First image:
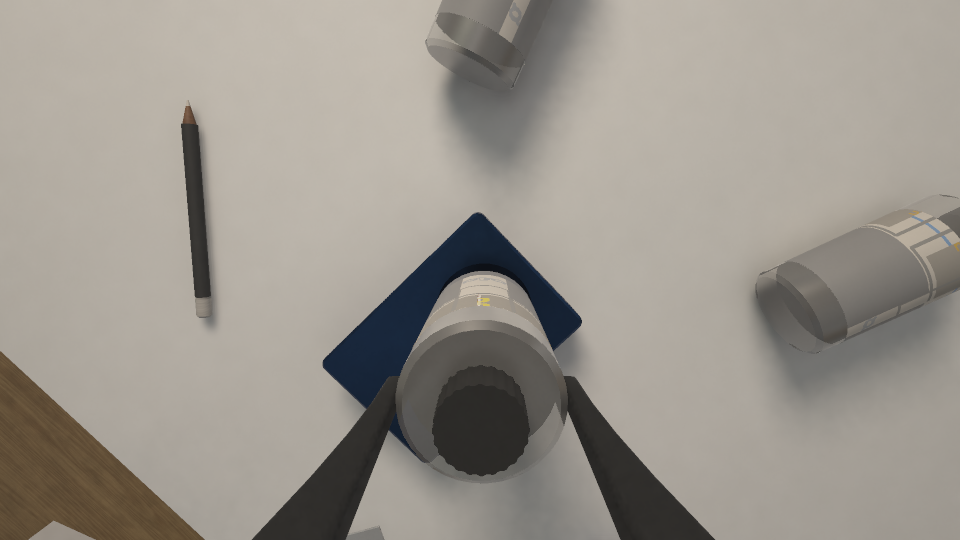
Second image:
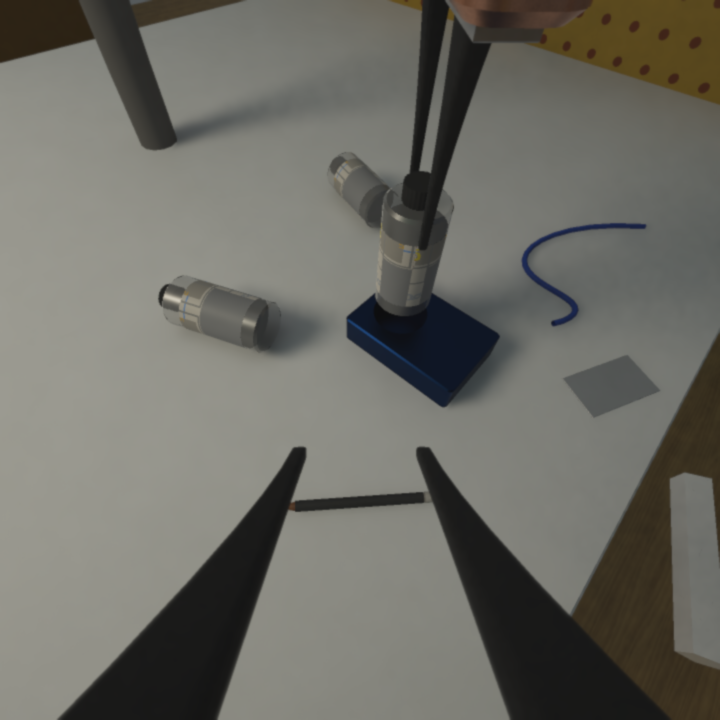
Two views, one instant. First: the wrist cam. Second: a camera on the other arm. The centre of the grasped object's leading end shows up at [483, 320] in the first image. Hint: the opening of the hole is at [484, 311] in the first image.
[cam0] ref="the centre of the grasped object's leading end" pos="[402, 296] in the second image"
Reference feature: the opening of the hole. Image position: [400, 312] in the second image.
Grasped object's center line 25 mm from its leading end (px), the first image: [483, 336]
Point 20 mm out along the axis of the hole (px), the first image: [484, 322]
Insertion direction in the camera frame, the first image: [0.00, -0.14, 0.99]
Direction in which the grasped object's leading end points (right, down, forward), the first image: [0.01, -0.14, 0.99]
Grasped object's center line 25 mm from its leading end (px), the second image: [406, 273]
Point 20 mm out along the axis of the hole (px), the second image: [403, 295]
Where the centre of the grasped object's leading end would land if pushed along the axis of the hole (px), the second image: [399, 312]
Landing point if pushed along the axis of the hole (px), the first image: [483, 309]
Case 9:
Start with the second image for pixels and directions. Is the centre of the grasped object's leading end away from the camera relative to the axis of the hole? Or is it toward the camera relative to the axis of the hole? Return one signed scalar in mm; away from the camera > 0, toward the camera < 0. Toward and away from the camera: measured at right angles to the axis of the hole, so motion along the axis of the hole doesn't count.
-0.4
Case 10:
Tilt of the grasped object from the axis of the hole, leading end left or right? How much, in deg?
0°
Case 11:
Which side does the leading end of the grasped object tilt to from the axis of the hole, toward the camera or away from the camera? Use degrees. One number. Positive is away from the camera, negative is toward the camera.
1
